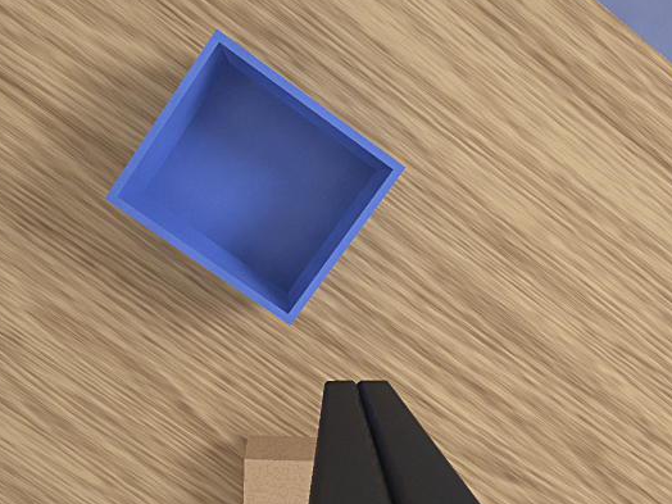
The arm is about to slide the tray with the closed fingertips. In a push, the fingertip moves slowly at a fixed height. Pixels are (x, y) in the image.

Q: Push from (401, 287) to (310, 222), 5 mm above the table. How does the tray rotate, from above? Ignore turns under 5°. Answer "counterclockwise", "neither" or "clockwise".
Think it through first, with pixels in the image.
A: In the image, it goes mostly left.
The center of mass is at (258, 182).
The push's line passes through the center of mass.
Pushing left, through the center of mass, slides it with almost no turn.
Answer: neither
